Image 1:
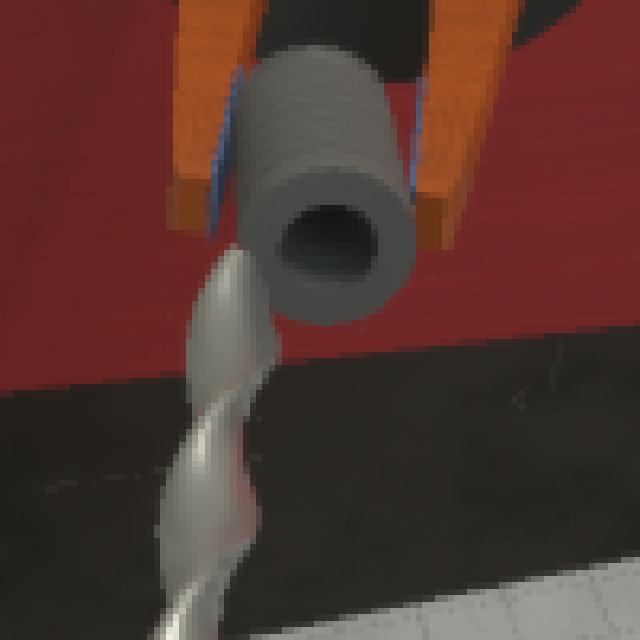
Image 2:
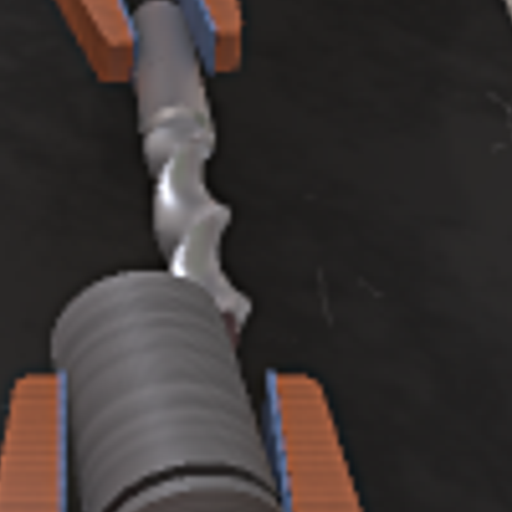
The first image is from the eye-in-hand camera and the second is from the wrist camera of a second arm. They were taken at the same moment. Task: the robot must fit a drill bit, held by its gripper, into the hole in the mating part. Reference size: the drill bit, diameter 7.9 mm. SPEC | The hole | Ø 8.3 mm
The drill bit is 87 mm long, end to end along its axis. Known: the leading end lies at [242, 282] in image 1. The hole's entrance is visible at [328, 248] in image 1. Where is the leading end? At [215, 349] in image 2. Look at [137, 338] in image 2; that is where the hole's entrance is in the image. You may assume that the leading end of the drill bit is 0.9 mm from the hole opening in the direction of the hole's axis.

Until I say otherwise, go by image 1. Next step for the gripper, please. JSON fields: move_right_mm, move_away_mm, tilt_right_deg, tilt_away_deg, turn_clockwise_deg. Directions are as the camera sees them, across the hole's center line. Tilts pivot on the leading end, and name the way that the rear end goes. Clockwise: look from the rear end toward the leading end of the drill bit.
{"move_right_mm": 7.5, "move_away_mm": -1.6, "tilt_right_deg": 9, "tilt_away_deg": -12, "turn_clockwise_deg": 0}
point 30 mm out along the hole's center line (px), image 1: [356, 436]
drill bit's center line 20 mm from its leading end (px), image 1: [219, 447]
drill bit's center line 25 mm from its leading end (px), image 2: [194, 228]
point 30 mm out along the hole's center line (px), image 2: [85, 138]
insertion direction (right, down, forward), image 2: [0.14, 0.55, -0.82]
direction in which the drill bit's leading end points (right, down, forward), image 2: [0.01, 0.35, -0.94]
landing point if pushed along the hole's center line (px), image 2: [217, 355]
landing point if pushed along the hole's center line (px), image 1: [242, 276]
